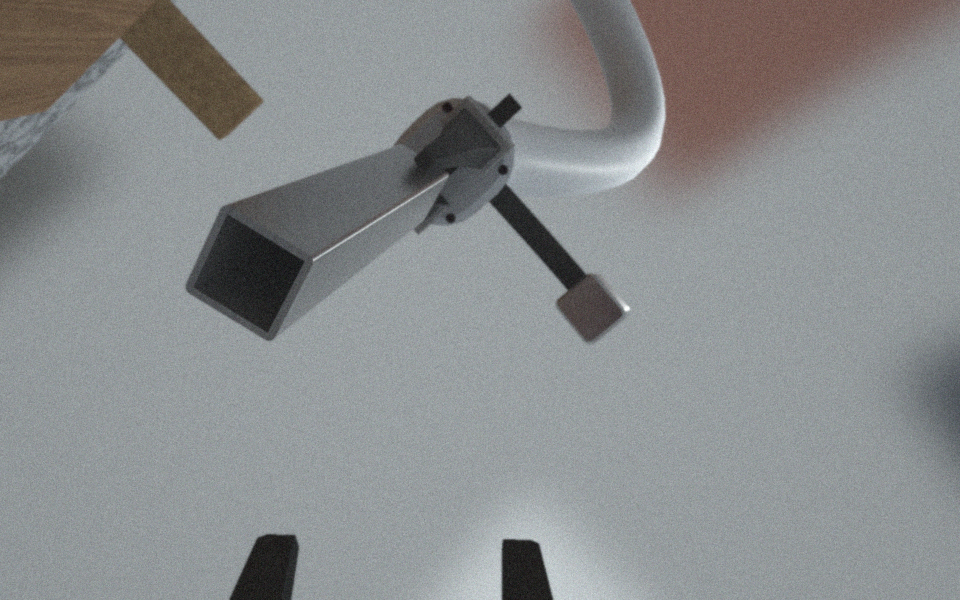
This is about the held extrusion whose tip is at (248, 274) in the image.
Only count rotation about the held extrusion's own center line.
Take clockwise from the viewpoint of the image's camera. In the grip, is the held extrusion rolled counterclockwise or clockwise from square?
counterclockwise
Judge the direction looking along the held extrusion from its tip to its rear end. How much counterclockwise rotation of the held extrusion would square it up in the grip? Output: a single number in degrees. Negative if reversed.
-17
